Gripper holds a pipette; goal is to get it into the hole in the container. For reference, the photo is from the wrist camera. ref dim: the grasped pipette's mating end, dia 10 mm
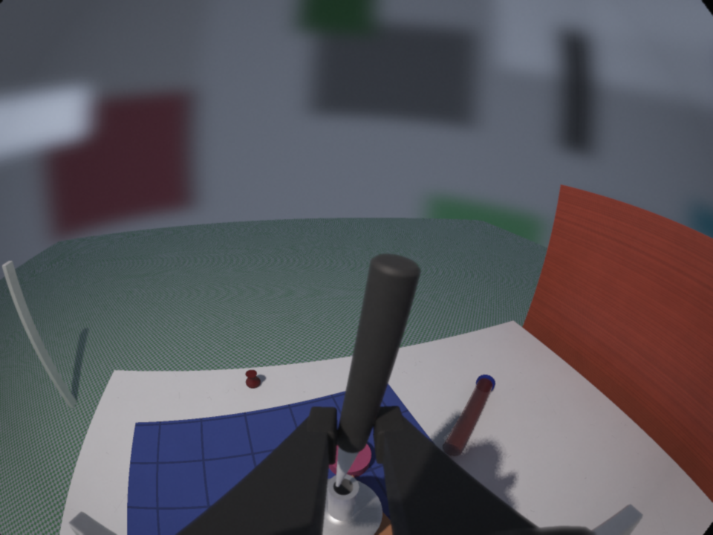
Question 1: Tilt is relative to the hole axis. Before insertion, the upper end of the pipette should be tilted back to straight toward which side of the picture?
Left
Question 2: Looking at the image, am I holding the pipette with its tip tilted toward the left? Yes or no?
Yes
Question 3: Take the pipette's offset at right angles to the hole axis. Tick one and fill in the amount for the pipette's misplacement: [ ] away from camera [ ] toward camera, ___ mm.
Toward camera, 3.7 mm
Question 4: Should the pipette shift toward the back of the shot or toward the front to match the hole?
Toward the back
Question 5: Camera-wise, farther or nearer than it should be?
Nearer
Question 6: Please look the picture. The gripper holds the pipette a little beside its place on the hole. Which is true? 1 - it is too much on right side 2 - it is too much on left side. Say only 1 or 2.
2
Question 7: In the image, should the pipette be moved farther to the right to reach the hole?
Yes
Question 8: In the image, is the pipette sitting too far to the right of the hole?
No
